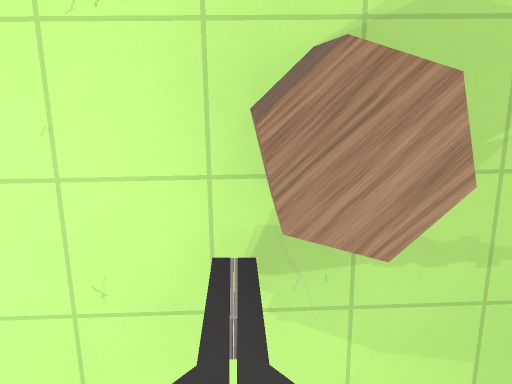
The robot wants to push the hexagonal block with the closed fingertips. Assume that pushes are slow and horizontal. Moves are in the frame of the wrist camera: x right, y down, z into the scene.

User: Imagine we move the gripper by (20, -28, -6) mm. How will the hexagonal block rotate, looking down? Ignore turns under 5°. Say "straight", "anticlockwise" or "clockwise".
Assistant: straight

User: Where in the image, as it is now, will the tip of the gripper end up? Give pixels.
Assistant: (307, 183)

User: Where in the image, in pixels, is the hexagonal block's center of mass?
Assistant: (347, 142)
